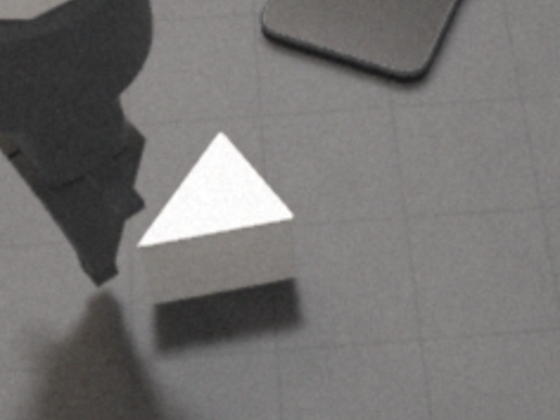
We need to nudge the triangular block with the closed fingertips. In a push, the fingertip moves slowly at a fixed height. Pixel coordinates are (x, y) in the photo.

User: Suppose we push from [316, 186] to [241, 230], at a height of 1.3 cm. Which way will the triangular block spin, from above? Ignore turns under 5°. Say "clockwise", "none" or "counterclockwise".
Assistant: none
